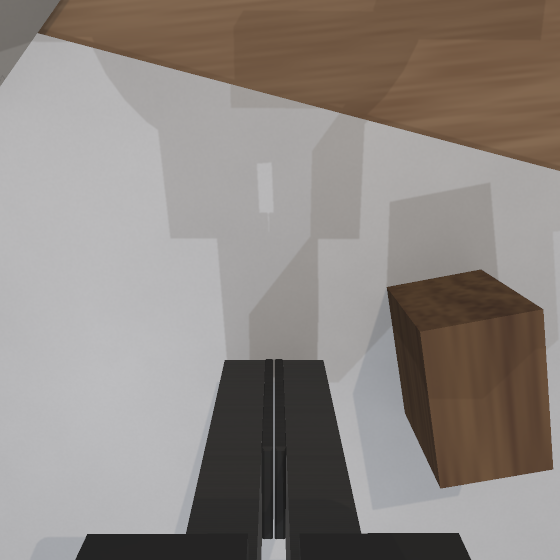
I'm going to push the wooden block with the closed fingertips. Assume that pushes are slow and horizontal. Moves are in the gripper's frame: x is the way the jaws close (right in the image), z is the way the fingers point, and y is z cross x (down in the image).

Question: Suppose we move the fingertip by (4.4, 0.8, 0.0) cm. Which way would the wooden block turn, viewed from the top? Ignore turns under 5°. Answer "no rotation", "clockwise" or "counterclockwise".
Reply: counterclockwise

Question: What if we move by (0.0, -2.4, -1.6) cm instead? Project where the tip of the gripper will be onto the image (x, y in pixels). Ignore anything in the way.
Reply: (274, 324)
